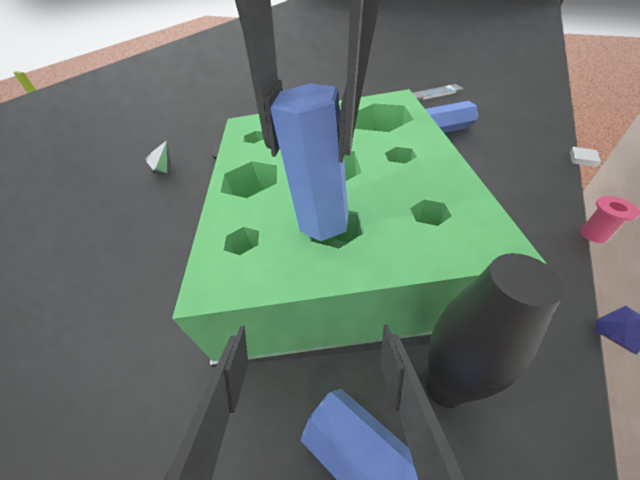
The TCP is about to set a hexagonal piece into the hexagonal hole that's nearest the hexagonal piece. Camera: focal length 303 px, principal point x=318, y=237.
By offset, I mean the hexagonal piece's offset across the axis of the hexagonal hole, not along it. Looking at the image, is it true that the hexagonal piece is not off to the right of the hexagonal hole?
Yes
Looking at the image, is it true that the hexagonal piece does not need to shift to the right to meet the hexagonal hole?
No
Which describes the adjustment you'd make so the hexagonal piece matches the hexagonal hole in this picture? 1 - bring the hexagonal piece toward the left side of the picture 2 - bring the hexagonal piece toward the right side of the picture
2
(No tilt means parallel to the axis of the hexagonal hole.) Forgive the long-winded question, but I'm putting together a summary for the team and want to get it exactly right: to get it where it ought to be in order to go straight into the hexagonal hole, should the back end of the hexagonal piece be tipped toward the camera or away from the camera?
Toward
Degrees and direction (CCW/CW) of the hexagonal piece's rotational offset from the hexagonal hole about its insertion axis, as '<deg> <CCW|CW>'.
12.9 CW
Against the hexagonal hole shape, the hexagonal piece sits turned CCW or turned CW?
CW
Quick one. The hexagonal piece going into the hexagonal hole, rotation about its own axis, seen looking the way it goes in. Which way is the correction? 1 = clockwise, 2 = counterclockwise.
2
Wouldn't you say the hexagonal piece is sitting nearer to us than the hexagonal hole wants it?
No
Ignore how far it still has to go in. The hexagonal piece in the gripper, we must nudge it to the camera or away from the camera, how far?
To the camera, 3 mm.
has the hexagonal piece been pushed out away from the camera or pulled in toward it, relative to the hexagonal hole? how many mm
pushed out away from the camera, 3 mm
